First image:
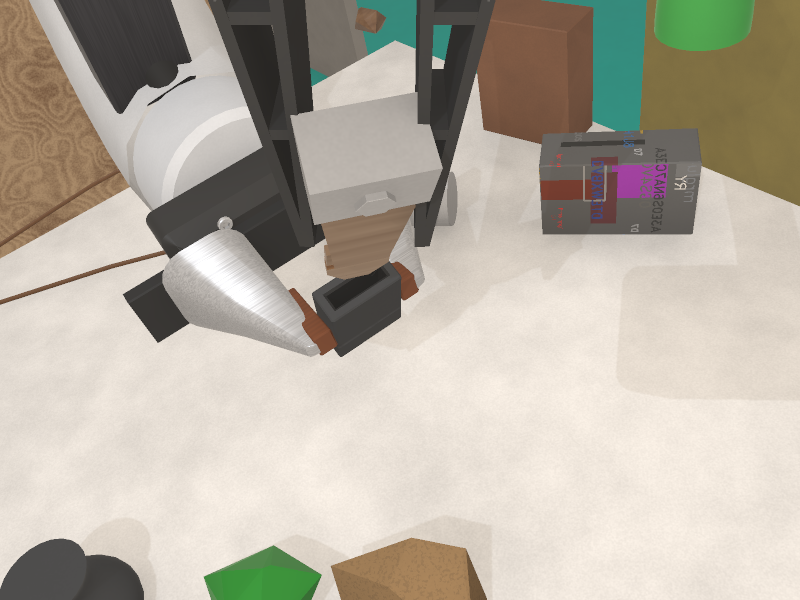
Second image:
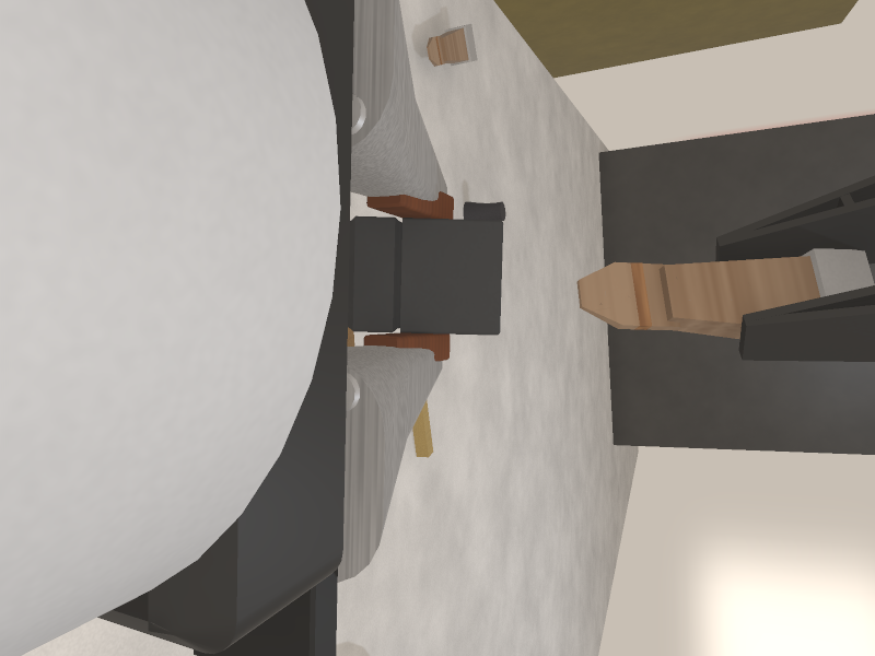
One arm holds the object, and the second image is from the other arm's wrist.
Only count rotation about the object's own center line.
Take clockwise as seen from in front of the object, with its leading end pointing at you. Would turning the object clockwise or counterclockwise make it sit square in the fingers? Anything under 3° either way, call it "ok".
counterclockwise
